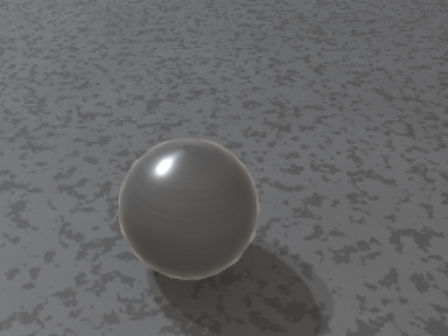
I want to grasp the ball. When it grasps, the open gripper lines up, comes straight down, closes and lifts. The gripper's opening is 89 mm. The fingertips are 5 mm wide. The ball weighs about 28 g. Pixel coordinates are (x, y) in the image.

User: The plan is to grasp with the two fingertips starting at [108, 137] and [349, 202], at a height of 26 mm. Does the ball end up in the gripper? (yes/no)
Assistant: no
